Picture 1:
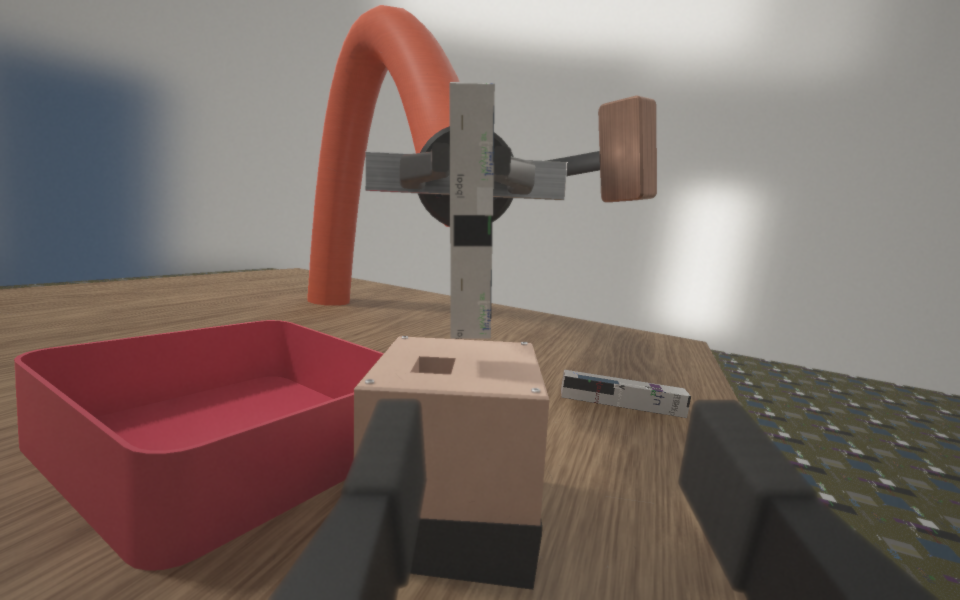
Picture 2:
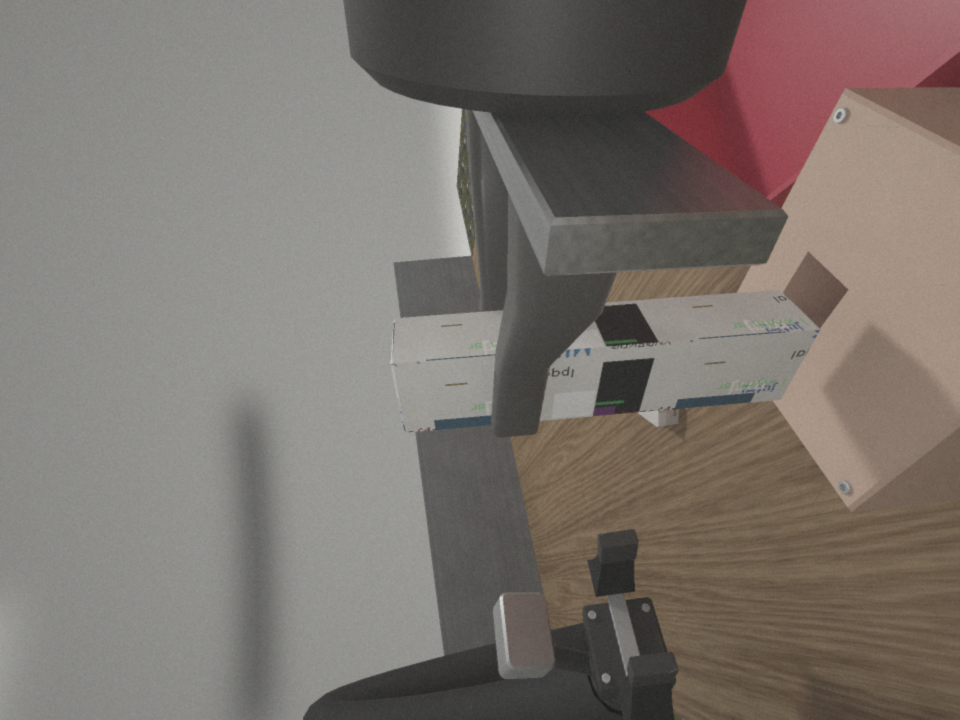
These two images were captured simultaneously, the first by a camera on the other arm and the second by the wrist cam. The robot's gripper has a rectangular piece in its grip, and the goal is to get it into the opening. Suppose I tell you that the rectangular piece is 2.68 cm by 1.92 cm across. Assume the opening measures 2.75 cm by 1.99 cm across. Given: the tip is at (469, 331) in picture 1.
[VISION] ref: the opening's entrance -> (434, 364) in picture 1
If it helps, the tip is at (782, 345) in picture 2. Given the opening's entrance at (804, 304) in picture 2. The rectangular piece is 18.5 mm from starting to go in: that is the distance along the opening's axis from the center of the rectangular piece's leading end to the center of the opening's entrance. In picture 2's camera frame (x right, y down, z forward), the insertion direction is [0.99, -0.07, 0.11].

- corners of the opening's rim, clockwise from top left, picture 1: (419, 356), (455, 358), (451, 374), (409, 372)
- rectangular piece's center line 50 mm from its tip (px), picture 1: (470, 231)
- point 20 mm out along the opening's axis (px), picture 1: (435, 326)
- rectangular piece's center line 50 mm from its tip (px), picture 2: (617, 358)
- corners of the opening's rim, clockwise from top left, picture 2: (808, 251), (848, 289), (800, 355), (768, 316)
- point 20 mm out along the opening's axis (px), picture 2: (747, 307)
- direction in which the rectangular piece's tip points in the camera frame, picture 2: [1.00, -0.08, 0.05]
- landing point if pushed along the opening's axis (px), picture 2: (838, 341)
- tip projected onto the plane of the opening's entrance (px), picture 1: (468, 366)
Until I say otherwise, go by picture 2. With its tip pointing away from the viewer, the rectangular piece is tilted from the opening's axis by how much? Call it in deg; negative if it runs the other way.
-3
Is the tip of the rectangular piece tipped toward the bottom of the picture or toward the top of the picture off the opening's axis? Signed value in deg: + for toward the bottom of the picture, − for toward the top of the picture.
-1
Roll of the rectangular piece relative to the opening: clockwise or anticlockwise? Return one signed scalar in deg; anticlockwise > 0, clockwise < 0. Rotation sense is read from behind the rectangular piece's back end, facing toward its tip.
5
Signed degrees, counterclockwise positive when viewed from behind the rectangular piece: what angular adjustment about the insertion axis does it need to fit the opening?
-5
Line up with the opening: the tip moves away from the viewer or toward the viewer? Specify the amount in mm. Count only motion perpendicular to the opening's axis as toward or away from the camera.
away, 13 mm
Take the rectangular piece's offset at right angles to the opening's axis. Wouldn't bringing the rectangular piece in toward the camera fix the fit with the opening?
No
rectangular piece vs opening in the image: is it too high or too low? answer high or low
low
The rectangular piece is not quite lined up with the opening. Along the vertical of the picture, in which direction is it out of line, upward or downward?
Downward
